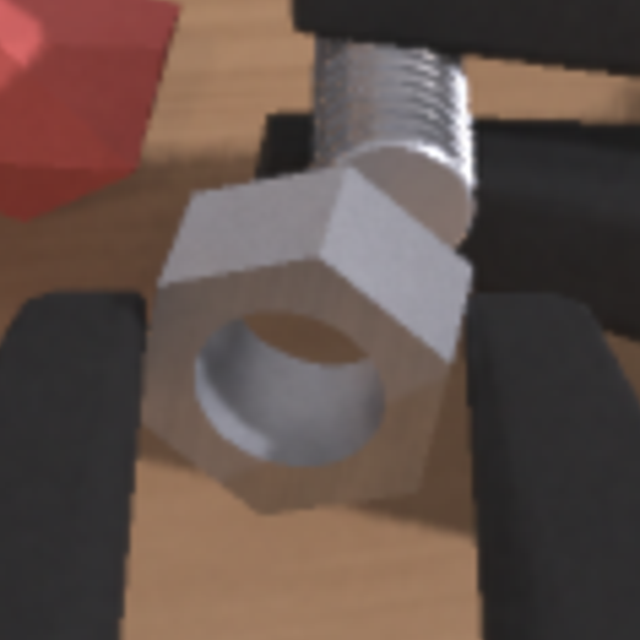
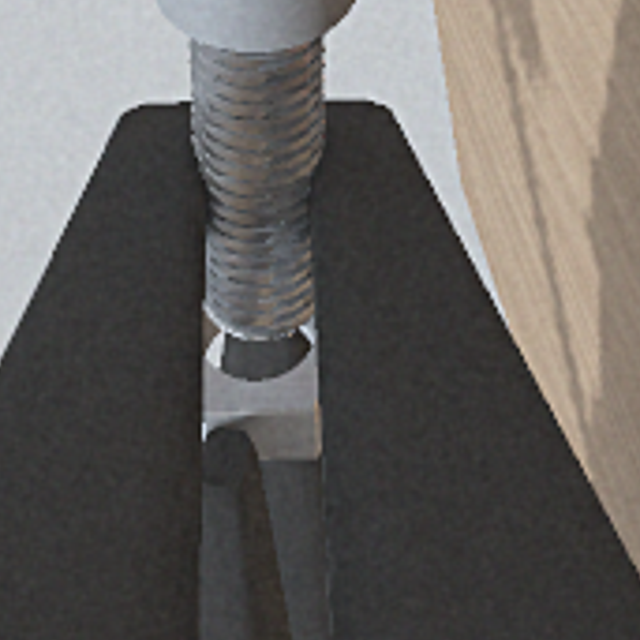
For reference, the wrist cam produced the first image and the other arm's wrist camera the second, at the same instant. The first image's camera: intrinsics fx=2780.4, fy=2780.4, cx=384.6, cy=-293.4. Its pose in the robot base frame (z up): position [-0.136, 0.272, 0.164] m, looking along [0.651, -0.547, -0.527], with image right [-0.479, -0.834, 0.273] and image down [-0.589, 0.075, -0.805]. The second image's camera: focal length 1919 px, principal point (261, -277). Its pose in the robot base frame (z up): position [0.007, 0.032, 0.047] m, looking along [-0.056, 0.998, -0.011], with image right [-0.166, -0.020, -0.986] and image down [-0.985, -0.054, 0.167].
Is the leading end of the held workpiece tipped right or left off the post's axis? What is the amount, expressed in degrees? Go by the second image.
2.1° left
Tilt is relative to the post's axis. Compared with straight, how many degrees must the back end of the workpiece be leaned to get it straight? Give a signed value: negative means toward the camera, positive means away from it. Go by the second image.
-10.6°
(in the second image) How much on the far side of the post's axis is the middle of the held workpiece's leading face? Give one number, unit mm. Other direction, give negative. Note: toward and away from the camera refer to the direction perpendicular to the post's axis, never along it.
+4.5
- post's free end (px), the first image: (393, 209)
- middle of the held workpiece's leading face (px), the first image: (319, 291)
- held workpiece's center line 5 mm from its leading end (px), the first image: (302, 348)
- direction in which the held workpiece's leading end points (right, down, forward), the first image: [0.17, -0.44, 0.88]
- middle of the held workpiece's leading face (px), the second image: (256, 323)
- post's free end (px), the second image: (260, 293)
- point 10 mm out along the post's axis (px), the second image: (262, 373)
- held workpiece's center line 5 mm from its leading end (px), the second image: (259, 351)
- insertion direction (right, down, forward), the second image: [-0.01, -0.83, -0.55]
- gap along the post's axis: 9.2 mm
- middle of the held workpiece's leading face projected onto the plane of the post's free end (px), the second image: (255, 249)
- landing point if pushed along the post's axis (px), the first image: (320, 193)
